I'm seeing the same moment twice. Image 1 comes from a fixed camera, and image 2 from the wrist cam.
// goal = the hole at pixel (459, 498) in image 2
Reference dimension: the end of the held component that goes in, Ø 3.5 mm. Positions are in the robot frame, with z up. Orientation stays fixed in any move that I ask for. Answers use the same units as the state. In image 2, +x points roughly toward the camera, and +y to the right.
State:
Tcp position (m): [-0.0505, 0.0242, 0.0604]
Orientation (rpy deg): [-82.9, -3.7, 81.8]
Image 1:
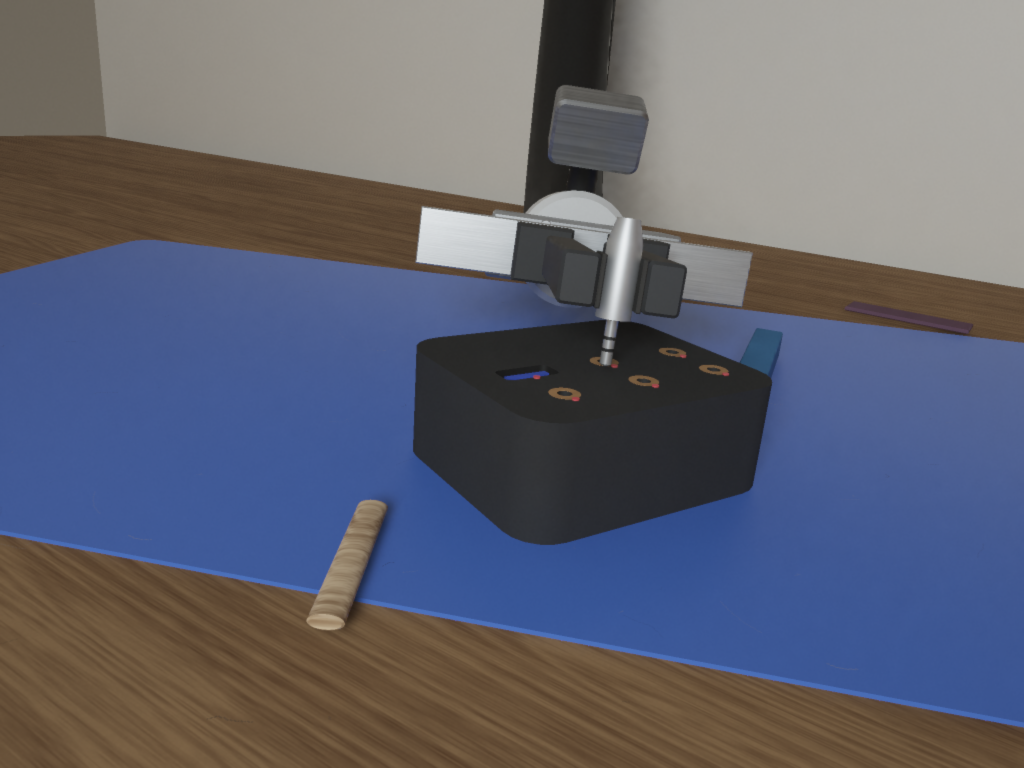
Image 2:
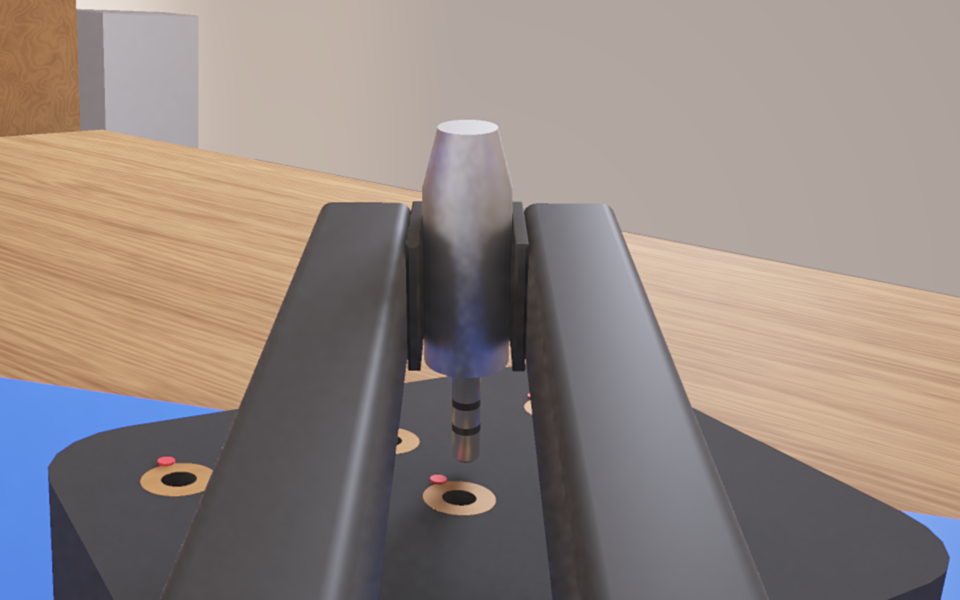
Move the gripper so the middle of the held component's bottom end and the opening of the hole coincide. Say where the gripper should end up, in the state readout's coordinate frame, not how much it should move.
[-0.0425, 0.0224, 0.0589]
